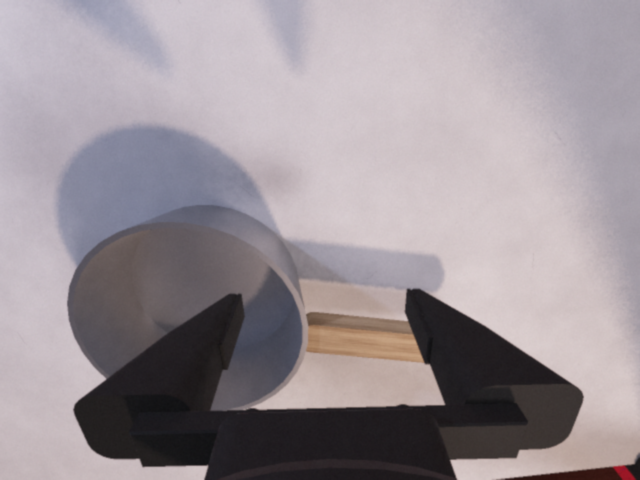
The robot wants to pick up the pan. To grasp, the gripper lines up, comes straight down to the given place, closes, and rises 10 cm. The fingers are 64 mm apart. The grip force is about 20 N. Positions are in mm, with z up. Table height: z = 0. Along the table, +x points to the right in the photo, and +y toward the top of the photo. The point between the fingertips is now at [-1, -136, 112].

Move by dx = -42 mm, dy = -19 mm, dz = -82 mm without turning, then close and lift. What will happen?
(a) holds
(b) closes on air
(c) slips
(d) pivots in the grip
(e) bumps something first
d

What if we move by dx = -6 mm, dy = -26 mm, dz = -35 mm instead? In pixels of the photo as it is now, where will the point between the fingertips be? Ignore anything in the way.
[310, 305]

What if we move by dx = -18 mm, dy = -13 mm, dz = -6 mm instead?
[281, 320]

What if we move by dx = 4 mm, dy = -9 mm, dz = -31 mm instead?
[331, 281]

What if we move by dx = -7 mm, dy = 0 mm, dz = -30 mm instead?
[308, 266]

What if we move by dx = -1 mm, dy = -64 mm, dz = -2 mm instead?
[321, 412]

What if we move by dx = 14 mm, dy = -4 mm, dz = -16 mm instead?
[355, 289]

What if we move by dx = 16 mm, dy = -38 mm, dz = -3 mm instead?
[358, 369]
